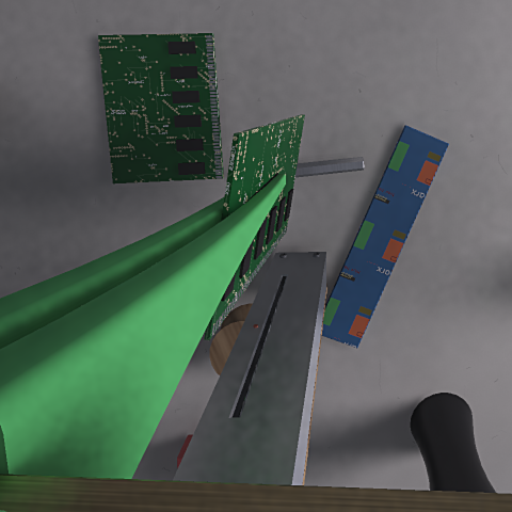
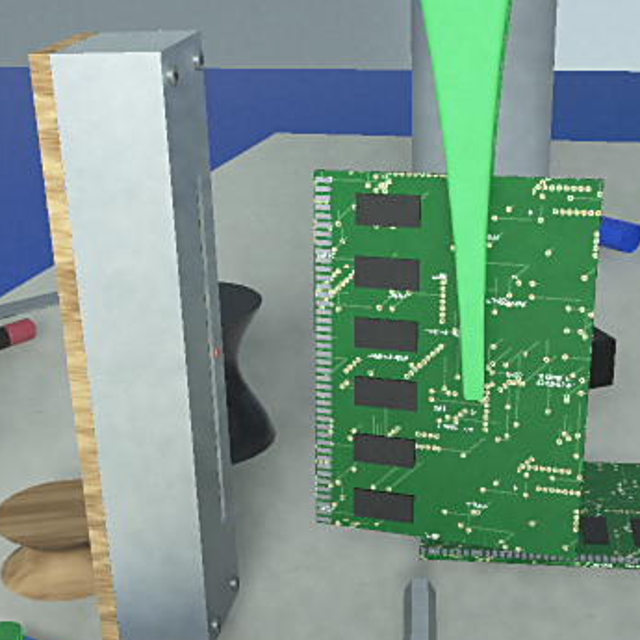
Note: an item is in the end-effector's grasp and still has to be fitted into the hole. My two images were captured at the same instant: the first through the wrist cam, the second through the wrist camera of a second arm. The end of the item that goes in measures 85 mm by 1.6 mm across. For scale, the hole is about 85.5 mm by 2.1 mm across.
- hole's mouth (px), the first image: x=266, y=326
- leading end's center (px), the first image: x=256, y=271
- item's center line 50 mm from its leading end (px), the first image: x=274, y=152
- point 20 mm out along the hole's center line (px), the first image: x=266, y=280
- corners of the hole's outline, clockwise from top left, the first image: x=282, y=276, x=286, y=276, x=240, y=411, x=233, y=411
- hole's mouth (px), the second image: x=211, y=359
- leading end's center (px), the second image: x=315, y=354
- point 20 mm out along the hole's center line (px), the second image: x=294, y=362
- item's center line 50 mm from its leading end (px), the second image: x=530, y=373
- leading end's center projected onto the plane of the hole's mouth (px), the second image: x=215, y=350
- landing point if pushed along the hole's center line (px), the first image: x=257, y=327
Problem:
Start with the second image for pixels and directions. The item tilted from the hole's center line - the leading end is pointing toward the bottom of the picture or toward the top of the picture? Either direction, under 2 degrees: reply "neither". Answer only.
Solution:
up
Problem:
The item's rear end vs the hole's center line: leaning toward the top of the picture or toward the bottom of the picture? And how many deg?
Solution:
down, 3 degrees
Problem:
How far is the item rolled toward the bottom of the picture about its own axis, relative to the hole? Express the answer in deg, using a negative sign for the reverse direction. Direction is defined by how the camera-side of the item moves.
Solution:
-5
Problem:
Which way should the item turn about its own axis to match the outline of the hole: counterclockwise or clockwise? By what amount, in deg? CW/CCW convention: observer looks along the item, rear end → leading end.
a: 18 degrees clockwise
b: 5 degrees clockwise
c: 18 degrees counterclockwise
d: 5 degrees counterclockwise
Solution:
d
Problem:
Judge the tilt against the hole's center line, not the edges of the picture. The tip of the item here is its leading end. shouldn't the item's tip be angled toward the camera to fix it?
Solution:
yes
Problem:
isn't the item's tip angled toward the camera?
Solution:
no
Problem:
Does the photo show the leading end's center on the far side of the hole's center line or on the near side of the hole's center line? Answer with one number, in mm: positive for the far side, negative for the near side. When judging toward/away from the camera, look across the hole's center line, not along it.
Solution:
3
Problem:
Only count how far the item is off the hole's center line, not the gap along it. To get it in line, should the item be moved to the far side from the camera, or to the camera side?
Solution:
To the camera side, 3 mm.
